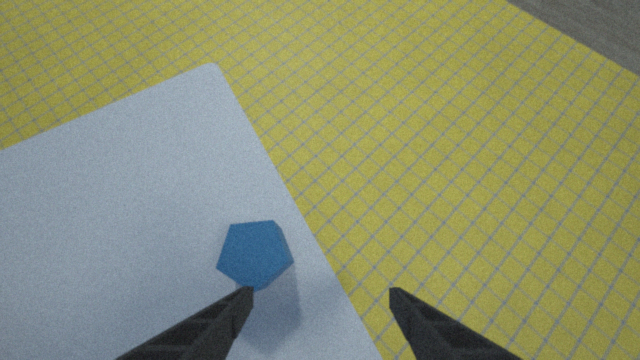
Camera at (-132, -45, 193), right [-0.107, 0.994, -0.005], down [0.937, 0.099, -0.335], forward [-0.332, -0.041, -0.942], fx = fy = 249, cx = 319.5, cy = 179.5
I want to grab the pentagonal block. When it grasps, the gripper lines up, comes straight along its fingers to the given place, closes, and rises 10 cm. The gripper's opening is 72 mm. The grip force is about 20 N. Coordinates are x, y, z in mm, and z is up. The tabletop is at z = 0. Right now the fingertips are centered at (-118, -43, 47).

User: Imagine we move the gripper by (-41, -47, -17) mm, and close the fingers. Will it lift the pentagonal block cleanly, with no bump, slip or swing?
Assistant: Yes.

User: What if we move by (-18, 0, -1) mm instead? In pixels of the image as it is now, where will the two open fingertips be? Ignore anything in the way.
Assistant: (260, 260) and (389, 261)

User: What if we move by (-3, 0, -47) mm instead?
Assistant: (271, 285) and (372, 286)
